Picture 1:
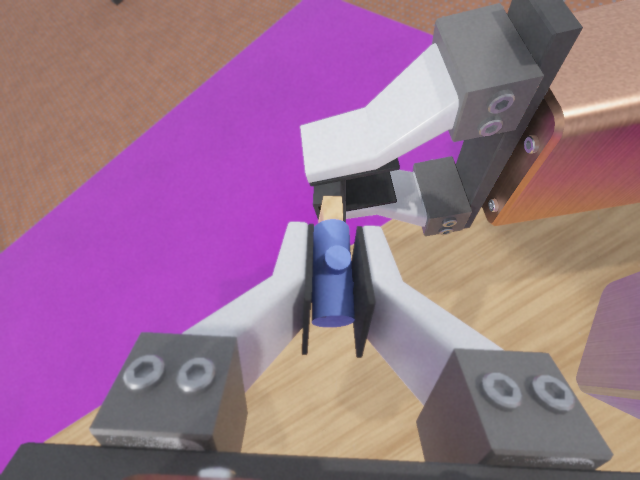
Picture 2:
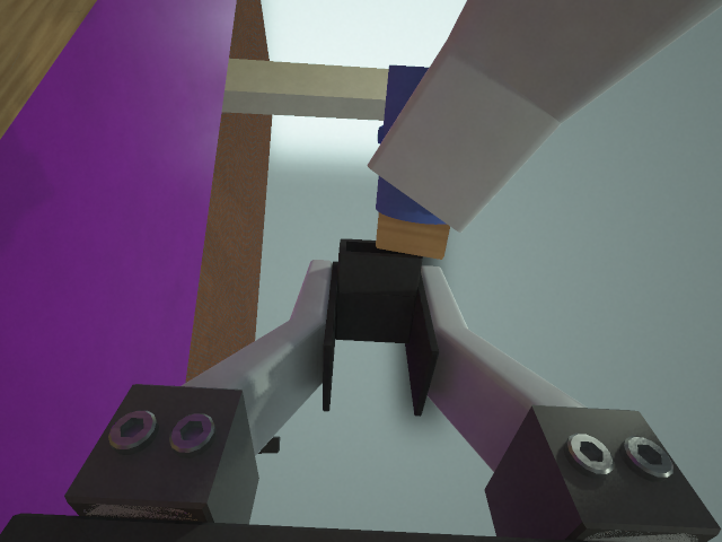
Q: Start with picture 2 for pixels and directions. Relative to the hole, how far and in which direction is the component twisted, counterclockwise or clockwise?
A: It's twisted 15° clockwise.

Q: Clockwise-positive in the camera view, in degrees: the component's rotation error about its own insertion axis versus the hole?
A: 15°

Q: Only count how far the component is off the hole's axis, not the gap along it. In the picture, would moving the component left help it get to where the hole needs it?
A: Yes

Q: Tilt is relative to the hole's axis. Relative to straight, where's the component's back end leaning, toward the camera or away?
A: It's leaning toward the camera.

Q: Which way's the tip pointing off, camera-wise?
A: Away from the camera.

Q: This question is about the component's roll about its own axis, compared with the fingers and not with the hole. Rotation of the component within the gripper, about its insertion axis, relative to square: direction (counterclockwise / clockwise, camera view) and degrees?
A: clockwise, 3°
